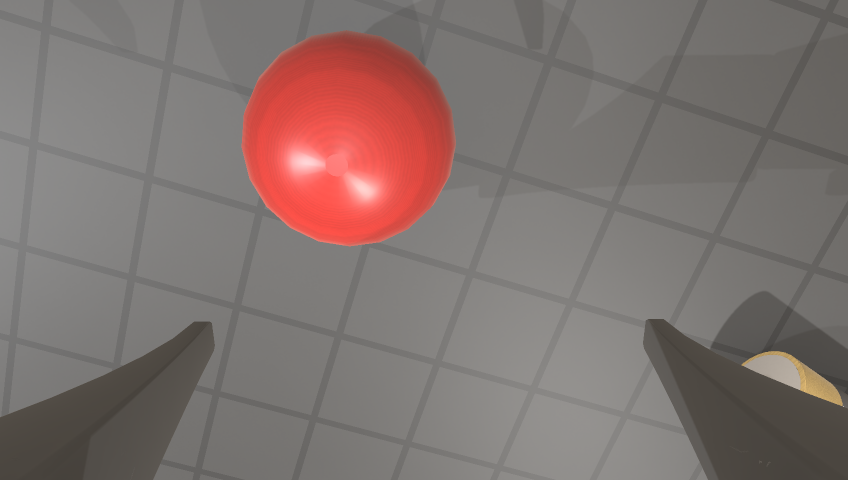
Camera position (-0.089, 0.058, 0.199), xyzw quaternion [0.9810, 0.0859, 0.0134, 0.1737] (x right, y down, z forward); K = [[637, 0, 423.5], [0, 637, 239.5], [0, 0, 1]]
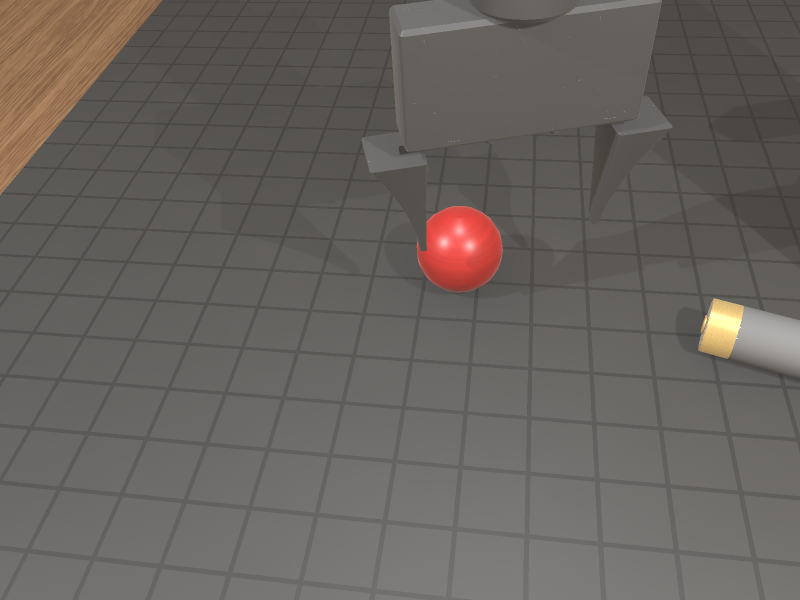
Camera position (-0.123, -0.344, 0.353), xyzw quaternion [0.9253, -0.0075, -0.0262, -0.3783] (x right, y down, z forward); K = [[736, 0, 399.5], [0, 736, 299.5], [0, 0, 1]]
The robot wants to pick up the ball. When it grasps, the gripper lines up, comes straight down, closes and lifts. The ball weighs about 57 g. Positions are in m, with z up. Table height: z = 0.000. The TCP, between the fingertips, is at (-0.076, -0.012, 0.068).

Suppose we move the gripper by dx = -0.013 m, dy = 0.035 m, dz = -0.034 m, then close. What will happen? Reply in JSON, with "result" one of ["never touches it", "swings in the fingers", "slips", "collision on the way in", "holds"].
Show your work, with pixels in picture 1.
Open fingertips: (210, 146) and (591, 143)
Their height above the table: 0.034 m
Way in: clear.
The fingers overlap it by 0.023 m from their tips.
Width at the pads: 0.055 m
Once gripped, the pads press on it about 10° from head-on.
Weight: about 57 g
Center of mass: (350, 140), 0.000 m horizontally from the middle of where it's gripped
The pads can hold that.
Answer: {"result": "holds"}
